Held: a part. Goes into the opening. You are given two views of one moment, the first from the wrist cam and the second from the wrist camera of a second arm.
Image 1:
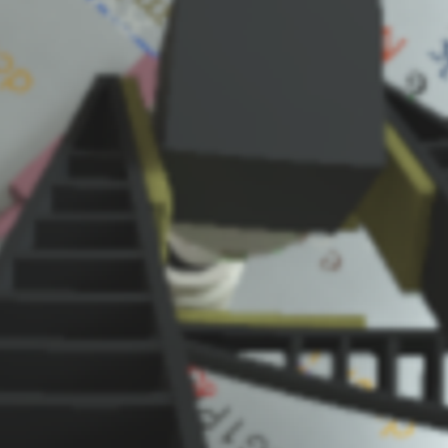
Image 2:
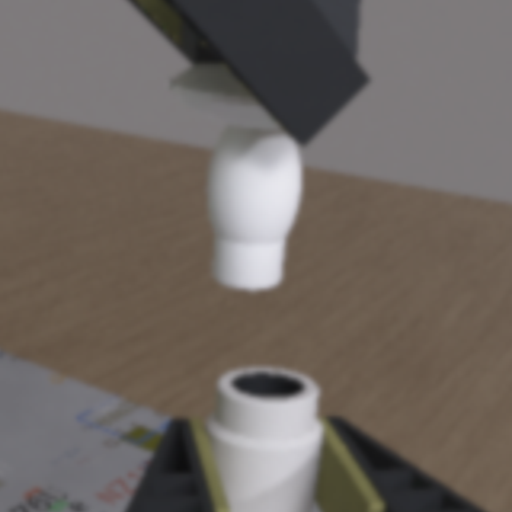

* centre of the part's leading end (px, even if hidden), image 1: [203, 232]
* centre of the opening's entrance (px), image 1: [189, 239]
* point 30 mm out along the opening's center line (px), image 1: [205, 177]
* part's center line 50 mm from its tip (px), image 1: [262, 103]
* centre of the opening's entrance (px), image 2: [268, 384]
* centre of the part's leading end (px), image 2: [246, 278]
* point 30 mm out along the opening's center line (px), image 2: [281, 217]
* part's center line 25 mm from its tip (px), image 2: [257, 131]
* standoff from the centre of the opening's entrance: 19.7 mm
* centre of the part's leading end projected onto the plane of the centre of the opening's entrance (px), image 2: [238, 387]
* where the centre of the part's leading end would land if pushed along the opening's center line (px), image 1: [193, 268]
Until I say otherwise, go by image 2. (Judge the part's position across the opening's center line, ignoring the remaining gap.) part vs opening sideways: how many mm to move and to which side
5.1 mm, right
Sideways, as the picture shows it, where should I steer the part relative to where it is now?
Further right
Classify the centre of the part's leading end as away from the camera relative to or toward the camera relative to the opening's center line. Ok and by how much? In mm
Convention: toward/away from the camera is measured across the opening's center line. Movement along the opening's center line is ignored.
toward, 2.1 mm
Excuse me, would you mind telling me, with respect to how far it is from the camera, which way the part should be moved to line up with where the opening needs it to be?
Farther from the camera
